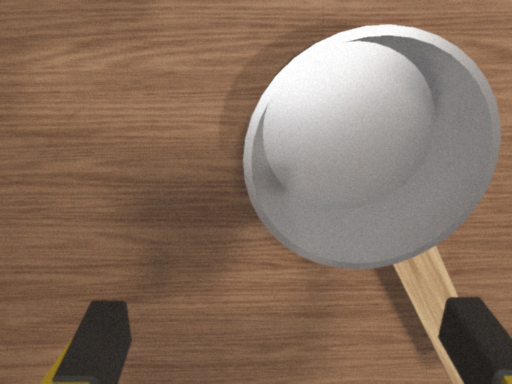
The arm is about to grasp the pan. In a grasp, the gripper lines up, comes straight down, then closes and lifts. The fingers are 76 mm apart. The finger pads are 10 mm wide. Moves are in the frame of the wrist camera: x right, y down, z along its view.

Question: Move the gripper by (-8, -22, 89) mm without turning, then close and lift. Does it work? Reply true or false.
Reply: false
